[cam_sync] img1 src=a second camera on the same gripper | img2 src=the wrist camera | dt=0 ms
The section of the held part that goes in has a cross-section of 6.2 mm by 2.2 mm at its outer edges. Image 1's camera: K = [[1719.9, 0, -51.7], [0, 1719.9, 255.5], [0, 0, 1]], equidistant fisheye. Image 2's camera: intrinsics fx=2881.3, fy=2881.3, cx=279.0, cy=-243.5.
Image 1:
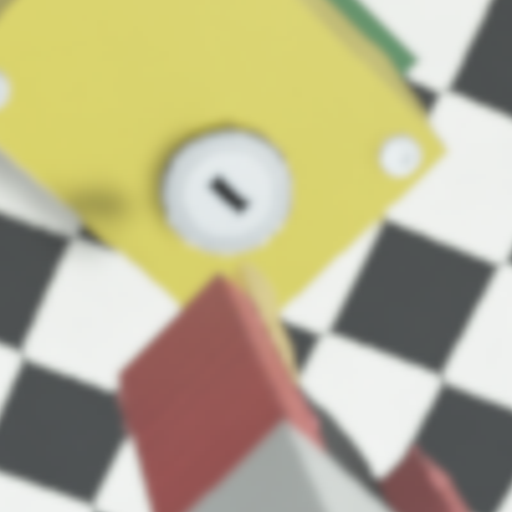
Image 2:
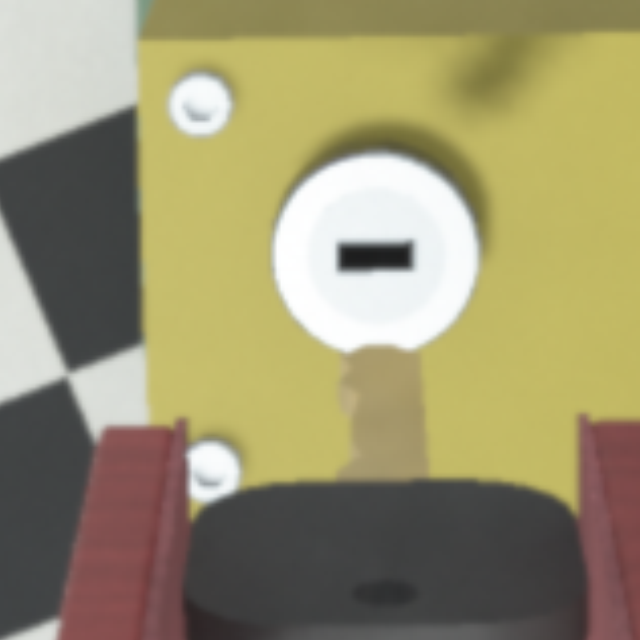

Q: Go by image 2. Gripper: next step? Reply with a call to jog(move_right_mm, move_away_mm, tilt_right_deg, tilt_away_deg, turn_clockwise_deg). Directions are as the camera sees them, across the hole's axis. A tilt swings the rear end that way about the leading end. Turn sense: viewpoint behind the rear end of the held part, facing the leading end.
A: jog(-0.1, 0.1, 0, 0, 0)
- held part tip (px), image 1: (250, 274)
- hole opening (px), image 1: (228, 194)
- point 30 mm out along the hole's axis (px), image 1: (252, 277)
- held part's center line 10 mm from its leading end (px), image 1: (259, 306)
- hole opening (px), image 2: (375, 256)
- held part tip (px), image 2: (378, 355)
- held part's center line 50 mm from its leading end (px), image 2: (386, 613)
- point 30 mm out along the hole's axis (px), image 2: (378, 361)
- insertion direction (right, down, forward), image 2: [0.03, -0.09, 1.00]
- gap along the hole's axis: 28.9 mm
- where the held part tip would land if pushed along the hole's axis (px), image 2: (376, 255)
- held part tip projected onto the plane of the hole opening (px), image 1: (227, 194)
